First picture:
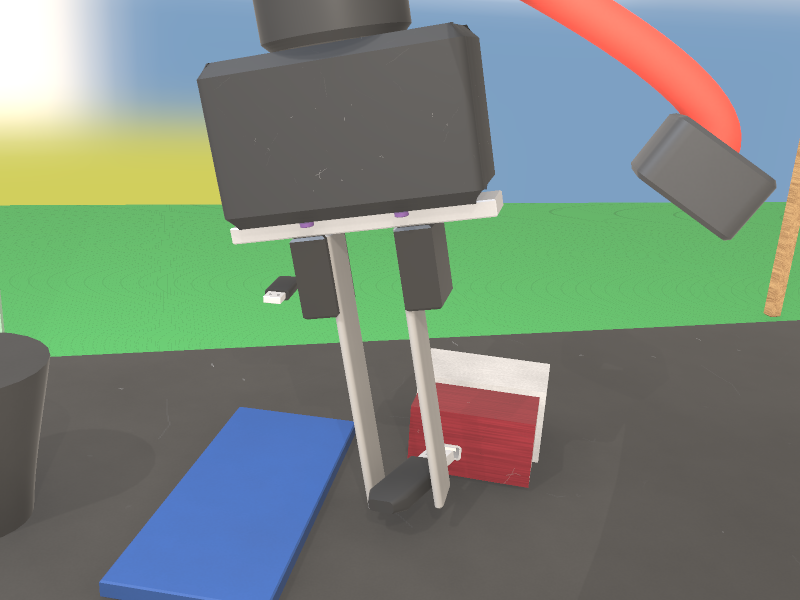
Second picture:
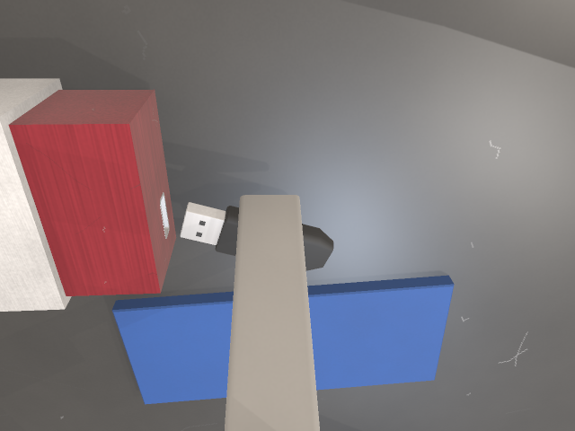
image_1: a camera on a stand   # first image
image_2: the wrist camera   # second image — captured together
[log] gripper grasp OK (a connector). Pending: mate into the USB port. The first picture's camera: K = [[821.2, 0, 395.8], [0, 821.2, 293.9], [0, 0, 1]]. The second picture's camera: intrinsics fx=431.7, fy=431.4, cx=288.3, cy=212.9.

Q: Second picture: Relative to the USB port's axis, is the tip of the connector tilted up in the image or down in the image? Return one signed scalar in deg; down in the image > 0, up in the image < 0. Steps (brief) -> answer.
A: Tip at x=183, y=219
30 mm back along its center line: x=274, y=241
If it were straight, that would be at x=279, y=217
The difference has a component of 24.4 px down in the image
At about 3.08 px/mm, that's 24.4 / 3.08 = 7.9 mm
Its back end leans asin(7.9 / 30) = 15° that way, so its tip points up in the image
Answer: -15
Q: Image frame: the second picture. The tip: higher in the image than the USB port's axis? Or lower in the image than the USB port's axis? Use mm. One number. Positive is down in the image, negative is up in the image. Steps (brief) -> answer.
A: Tip at x=183, y=219, USB port at x=164, y=215
Gap along the axis ≈ 6.2 mm
Pushed straight in, it lands at x=163, y=220
Its miss has a component of 4.2 px down in the image
Scale that way ≈ 3.17 px/mm
Offset = 4.2 / 3.17 = 1.3 mm
Answer: 1.3
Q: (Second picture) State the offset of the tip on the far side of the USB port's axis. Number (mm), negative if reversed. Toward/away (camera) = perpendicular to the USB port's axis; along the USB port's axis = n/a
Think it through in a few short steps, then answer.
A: The second picture: tip at x=183, y=219, USB port at x=164, y=215
The first picture: tip at x=441, y=453, USB port at x=444, y=450
Let g be the gap along the axis, d the offset away from the second picture's camera, and s the offset downward in the second picture
s ≈ 1.3 mm
In the second picture it looks 5.8 mm out along the axis: 0.98 g + 0.22 d = 5.8
In the first picture it looks 1.6 mm out along the axis: 0.5 g + 0.82 d - 0.27 s = 1.6
Solving: g = 6.2 mm, d = -1.4 mm
Answer: -1.4
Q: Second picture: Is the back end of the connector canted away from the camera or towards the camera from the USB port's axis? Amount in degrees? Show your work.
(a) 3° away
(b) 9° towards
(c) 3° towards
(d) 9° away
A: If it were straight, the connector would be seen about 80° from end-on
It's seen about 89° from end-on
Its back end leans 89 - 80 = 9° away from the camera, so its tip points towards the camera
Answer: d
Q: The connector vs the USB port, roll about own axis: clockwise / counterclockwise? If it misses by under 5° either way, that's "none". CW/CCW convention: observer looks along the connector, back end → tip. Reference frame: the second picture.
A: Counterclockwise
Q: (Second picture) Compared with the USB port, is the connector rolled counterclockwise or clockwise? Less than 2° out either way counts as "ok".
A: Counterclockwise
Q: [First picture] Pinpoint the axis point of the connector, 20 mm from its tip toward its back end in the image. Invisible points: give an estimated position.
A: x=418, y=473
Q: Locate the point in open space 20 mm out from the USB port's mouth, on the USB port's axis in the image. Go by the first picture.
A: x=436, y=474
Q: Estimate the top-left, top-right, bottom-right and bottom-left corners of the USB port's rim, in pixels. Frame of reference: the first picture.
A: x=430, y=443, x=459, y=447, x=458, y=458, x=429, y=453
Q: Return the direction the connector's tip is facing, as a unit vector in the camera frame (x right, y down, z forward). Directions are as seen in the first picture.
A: [0.51, -0.24, 0.83]
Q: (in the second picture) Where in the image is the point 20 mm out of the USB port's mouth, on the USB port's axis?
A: x=228, y=214
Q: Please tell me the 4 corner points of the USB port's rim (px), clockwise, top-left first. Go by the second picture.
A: x=163, y=194, x=168, y=228, x=165, y=237, x=160, y=202
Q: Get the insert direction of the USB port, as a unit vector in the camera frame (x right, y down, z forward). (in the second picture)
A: [-1.00, 0.02, -0.06]
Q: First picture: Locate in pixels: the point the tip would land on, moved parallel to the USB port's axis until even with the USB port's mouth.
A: x=443, y=446
